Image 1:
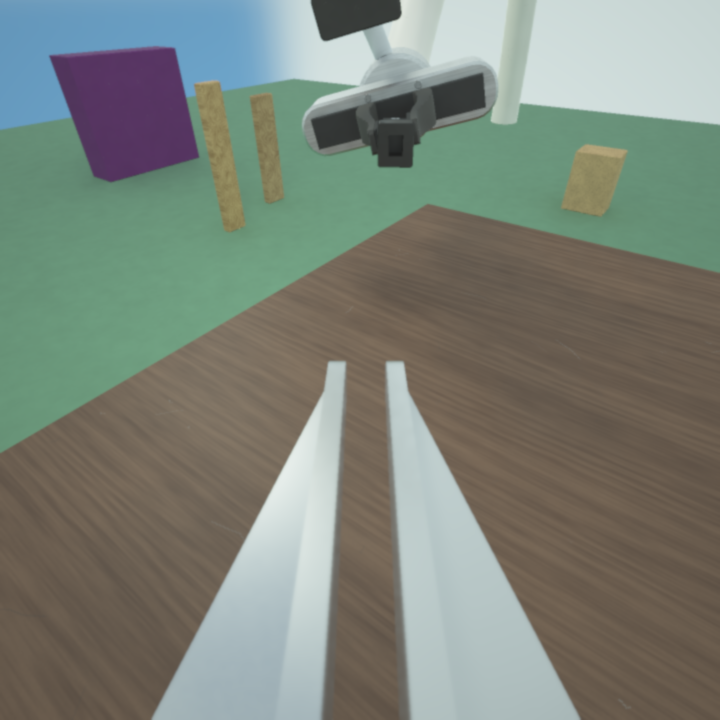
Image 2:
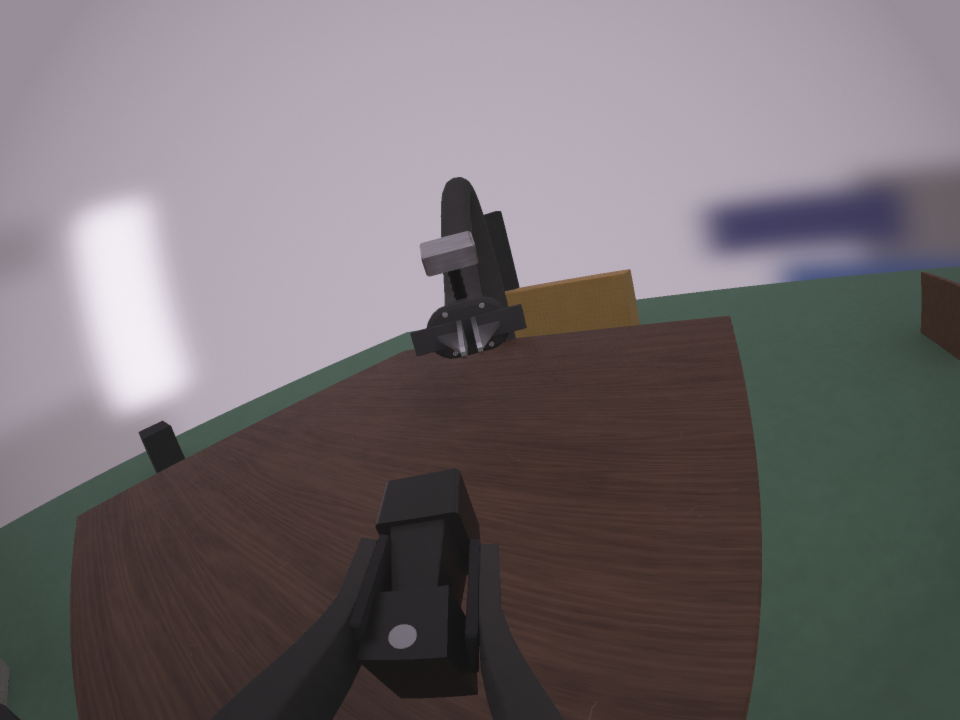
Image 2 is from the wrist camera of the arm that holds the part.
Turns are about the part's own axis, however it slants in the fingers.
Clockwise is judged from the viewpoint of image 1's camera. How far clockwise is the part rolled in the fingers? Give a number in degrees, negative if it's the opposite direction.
13.5
